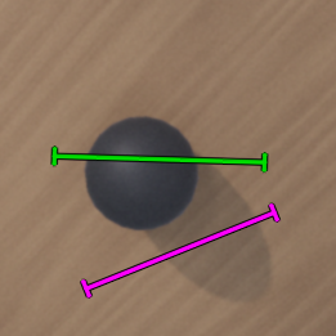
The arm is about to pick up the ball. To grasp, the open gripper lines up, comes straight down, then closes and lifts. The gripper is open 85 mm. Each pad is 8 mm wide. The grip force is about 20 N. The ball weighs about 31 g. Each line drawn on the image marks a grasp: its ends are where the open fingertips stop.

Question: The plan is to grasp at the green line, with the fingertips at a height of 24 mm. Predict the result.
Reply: It's held firmly, and lifts cleanly.
